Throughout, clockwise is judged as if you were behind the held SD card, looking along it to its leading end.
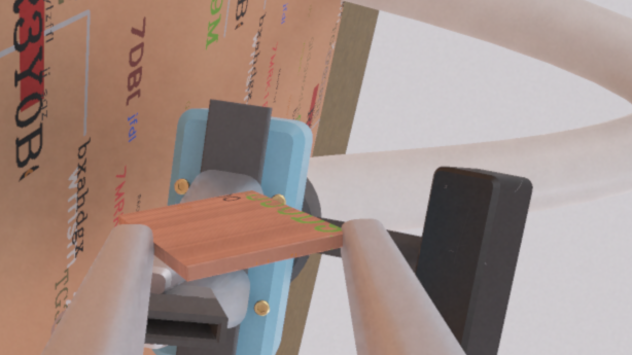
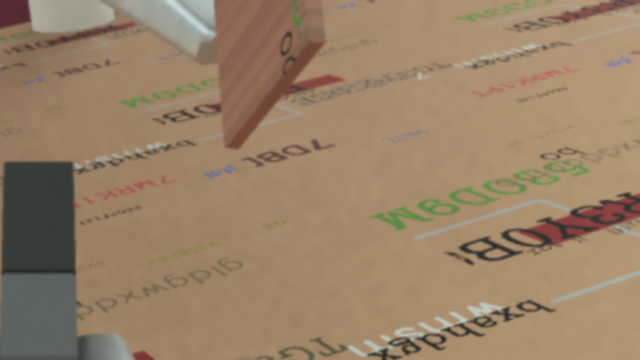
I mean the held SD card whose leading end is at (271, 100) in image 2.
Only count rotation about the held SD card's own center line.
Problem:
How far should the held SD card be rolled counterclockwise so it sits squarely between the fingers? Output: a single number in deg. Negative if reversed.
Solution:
-4
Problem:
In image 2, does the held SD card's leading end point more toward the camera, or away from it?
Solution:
toward
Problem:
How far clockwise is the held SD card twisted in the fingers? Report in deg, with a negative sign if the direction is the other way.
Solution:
-4
